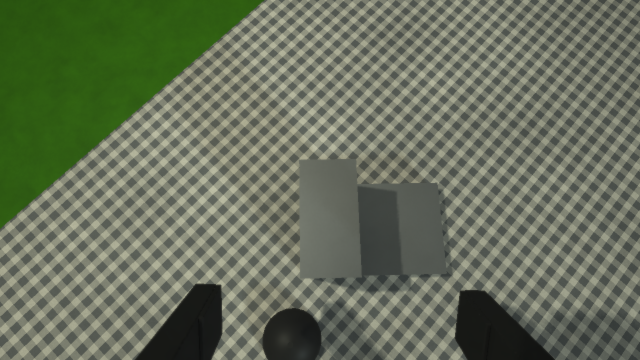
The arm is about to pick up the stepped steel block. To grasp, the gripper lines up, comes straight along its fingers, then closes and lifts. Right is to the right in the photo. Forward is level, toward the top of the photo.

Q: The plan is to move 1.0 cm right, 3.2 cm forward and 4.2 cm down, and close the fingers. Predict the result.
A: It's held firmly, and lifts cleanly.

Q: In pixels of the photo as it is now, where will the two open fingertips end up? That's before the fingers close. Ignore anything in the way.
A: (268, 231) and (438, 236)
